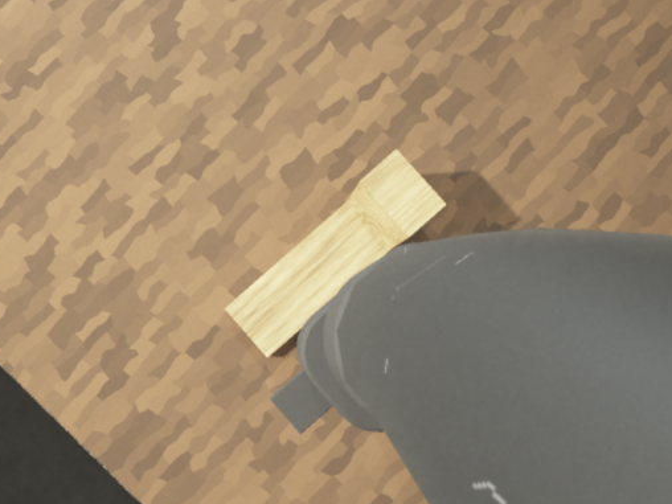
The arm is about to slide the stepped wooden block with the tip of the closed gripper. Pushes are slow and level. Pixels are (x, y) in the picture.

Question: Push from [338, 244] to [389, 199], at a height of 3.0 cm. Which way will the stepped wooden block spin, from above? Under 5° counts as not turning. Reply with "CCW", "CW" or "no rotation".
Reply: no rotation
